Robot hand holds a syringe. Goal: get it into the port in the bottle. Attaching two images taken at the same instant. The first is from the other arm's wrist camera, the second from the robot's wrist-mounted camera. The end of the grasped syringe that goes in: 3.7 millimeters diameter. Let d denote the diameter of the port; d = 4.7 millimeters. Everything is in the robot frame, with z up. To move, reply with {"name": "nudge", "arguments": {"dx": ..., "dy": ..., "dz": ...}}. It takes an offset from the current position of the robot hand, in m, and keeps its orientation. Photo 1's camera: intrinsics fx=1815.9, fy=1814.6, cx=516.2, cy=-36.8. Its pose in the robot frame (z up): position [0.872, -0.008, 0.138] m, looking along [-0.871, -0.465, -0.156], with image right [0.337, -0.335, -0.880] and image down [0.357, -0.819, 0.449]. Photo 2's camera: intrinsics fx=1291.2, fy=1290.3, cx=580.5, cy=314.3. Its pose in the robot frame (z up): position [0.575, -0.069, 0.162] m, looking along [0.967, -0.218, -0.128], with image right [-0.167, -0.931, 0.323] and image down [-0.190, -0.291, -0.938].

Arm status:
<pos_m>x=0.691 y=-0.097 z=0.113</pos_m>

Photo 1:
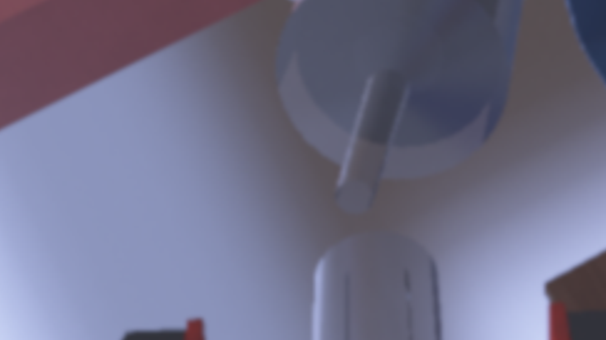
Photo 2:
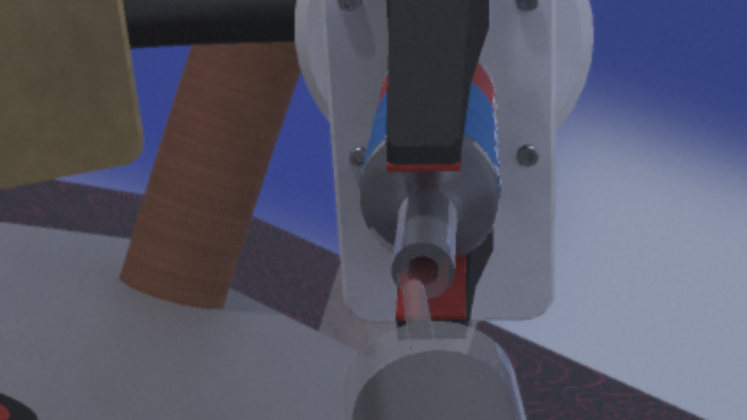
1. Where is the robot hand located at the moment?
x=0.691 y=-0.097 z=0.113
